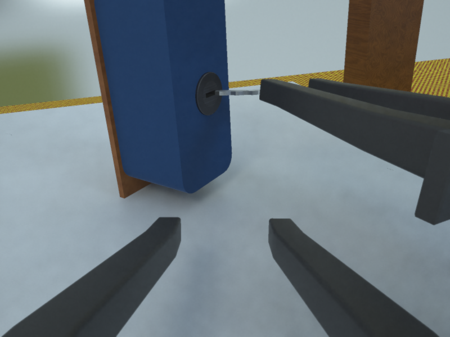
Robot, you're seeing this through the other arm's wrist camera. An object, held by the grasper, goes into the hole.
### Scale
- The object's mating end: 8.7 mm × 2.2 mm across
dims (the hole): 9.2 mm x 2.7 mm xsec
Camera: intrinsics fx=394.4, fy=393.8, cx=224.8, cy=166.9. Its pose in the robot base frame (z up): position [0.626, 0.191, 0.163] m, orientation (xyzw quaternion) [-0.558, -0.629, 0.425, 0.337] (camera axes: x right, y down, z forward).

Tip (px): (215, 92)
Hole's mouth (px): (210, 94)
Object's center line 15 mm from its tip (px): (241, 92)
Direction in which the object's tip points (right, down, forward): [-0.98, -0.02, 0.17]

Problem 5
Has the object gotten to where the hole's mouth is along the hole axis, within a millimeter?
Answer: Yes
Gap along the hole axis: 1 mm
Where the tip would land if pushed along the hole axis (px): (214, 92)

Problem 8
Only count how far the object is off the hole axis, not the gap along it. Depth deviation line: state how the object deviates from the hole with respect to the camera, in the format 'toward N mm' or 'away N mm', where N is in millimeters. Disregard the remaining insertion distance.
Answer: away 3 mm

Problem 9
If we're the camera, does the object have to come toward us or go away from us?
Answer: toward us

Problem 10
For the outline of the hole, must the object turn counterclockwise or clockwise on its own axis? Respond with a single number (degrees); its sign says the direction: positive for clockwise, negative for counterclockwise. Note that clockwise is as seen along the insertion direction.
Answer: -8

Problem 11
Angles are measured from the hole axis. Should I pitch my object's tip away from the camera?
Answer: Yes.

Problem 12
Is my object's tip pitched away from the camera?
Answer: No.

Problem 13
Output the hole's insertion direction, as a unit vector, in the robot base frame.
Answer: [-0.43, -0.90, 0.00]

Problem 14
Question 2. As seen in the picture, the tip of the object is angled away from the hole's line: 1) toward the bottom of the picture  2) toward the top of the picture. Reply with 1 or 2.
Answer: 1

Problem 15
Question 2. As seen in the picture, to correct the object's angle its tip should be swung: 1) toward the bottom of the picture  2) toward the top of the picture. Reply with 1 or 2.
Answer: 2

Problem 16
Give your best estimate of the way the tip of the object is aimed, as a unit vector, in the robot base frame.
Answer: [-0.01, -1.00, 0.00]

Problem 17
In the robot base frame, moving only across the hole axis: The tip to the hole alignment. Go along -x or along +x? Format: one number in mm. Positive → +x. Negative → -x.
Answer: 3

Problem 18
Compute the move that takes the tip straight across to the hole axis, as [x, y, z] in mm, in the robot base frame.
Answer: [3.3, -1.5, 0.1]
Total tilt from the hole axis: 24 deg
